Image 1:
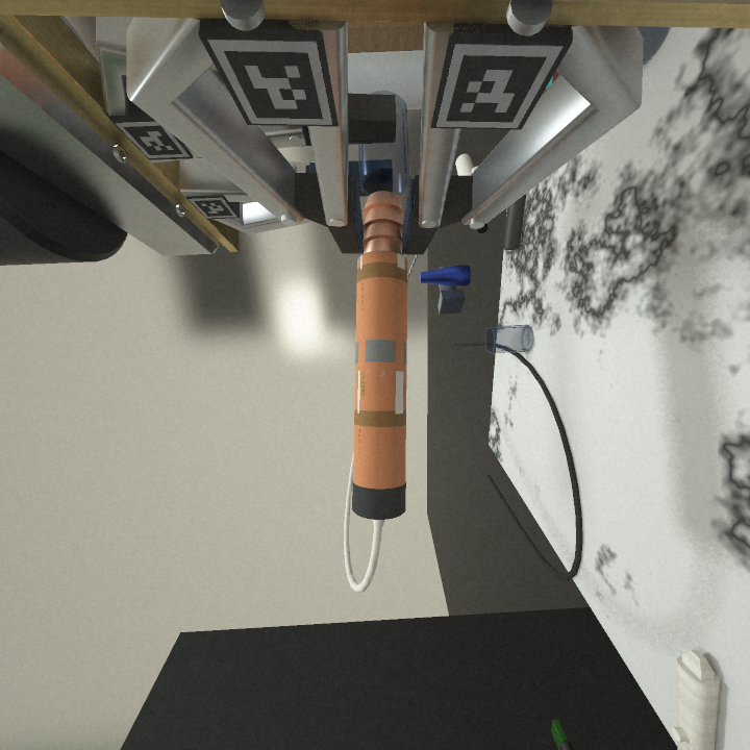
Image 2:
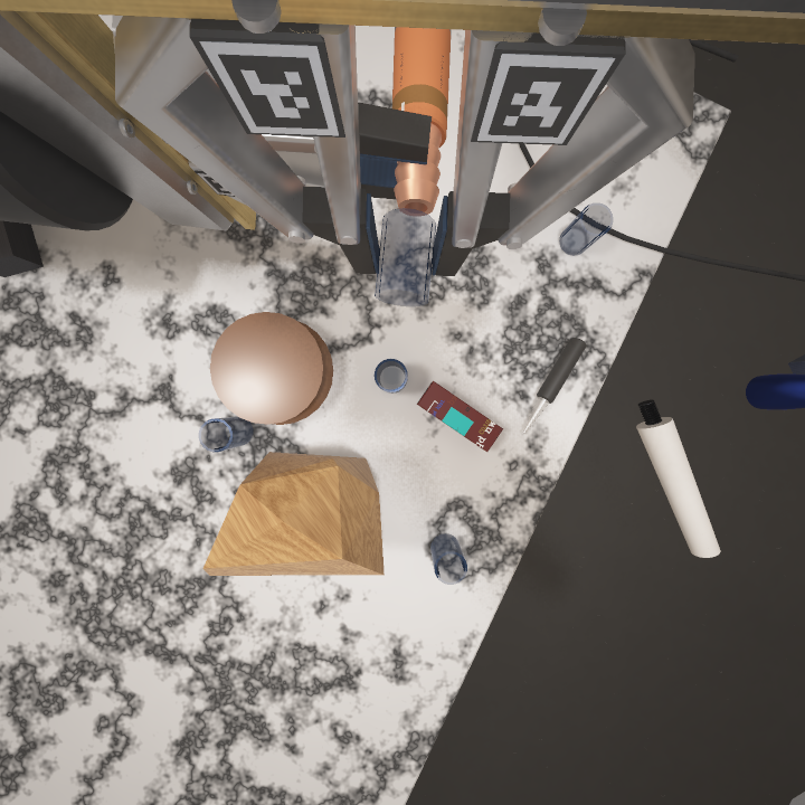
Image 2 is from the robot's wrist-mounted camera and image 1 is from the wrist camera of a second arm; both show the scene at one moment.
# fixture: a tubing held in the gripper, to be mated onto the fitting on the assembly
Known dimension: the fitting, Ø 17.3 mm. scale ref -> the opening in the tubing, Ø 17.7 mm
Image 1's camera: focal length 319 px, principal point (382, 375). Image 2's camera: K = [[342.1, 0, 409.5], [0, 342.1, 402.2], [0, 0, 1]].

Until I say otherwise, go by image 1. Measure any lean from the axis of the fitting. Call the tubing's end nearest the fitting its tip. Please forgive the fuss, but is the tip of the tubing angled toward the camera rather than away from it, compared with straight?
No
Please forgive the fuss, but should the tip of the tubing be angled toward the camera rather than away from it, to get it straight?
Yes
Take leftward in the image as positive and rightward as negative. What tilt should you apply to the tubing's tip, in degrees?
4°
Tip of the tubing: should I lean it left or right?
Left.
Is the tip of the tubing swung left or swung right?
It's swung right.
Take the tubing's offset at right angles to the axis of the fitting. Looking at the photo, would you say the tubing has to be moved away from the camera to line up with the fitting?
Yes
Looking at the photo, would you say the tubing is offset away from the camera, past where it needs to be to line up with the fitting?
No
